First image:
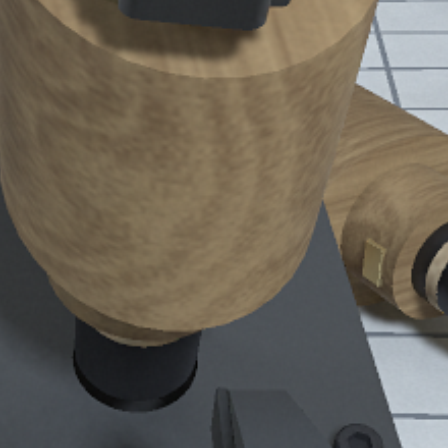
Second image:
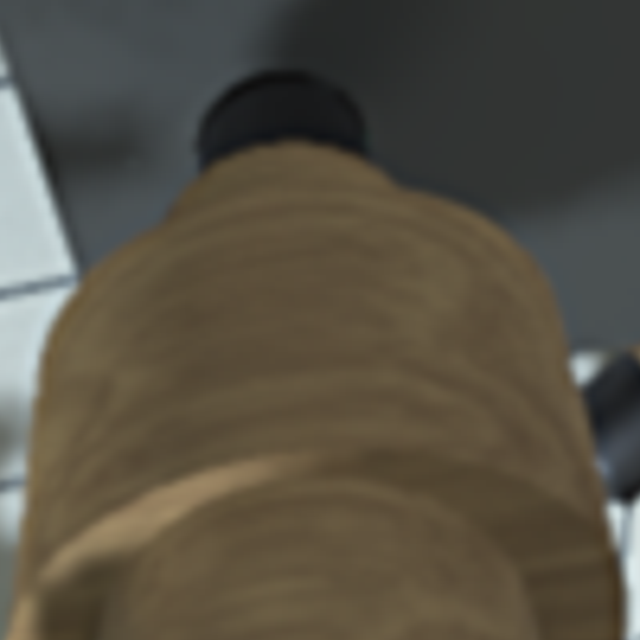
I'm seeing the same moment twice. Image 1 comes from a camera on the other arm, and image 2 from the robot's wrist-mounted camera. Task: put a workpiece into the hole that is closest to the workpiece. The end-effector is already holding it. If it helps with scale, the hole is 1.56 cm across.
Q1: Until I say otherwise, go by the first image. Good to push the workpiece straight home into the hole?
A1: Yes. It's lined up and straight, so slide it straight in.
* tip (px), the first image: (135, 351)
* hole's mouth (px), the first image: (135, 359)
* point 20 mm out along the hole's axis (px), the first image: (146, 258)
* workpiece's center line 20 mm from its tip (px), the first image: (147, 249)
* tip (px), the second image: (282, 153)
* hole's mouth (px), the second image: (282, 145)
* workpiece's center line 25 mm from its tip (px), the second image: (292, 306)
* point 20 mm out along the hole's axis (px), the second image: (290, 263)
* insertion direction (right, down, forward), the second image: [0.00, -0.55, 0.83]
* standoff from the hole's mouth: 1.6 mm
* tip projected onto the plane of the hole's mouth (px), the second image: (282, 145)
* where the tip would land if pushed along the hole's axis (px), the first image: (134, 359)
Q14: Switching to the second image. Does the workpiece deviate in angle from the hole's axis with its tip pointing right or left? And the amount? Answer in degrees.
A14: 0°
